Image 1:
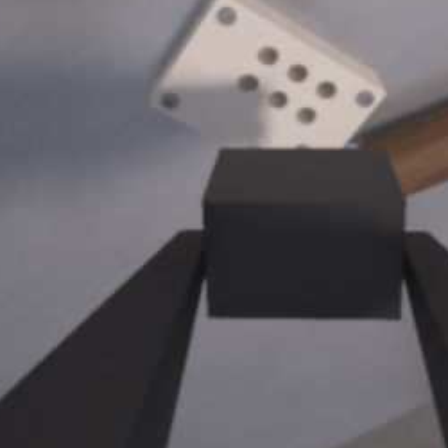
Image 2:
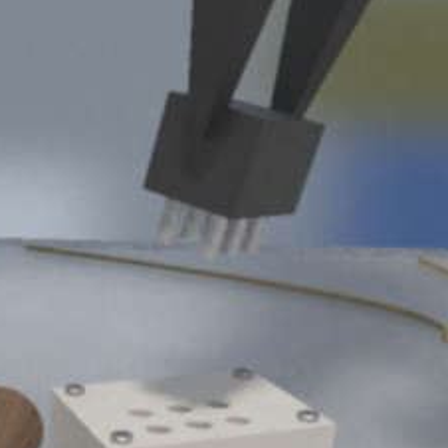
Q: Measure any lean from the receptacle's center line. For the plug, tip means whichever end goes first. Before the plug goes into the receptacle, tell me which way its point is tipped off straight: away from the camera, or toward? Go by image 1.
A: Away
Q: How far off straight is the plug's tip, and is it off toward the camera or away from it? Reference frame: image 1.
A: 11°, away from the camera
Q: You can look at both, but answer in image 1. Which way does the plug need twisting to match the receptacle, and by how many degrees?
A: Clockwise, 35°
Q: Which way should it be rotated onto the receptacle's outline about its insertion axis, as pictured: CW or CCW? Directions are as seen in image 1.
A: CW
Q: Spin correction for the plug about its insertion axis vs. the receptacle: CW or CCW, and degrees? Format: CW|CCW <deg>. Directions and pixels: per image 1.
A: CW 35
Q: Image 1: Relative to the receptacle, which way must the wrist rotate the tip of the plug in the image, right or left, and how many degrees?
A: Left, 4 degrees
